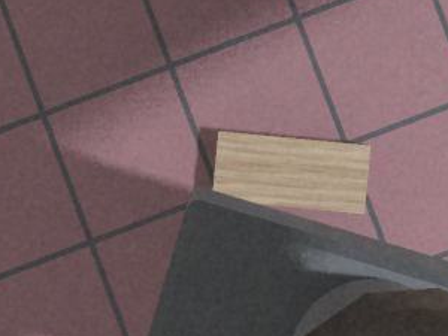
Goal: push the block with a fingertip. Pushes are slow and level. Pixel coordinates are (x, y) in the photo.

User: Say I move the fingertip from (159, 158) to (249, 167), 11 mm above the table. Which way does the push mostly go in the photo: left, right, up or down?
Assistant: right

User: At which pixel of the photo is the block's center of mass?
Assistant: (290, 171)

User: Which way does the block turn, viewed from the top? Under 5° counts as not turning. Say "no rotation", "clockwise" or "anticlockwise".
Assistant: no rotation
